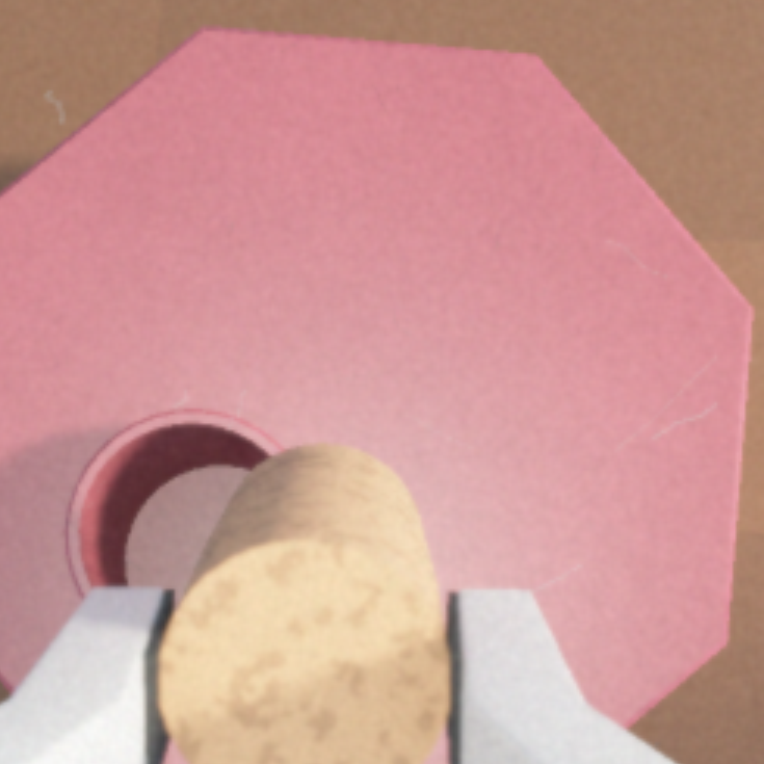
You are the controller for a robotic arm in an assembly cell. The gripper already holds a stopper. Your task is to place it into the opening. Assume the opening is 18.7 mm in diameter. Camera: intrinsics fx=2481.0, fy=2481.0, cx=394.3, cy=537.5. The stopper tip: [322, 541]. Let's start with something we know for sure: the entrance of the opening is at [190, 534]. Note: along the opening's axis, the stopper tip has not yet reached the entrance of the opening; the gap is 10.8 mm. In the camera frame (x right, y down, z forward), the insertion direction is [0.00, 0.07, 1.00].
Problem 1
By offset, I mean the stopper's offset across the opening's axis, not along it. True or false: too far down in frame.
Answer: True
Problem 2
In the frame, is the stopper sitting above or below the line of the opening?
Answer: Below
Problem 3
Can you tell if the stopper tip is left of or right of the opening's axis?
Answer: right
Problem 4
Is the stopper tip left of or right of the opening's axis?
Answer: right
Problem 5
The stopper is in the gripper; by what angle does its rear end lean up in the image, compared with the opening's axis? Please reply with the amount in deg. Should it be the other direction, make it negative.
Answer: -18
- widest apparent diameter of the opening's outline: 225 px
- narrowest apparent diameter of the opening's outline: 222 px
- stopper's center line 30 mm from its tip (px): [308, 652]
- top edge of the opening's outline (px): [191, 422]
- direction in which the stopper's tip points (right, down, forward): [0.00, -0.25, 0.97]
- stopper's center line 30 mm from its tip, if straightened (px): [310, 510]
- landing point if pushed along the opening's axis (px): [325, 550]
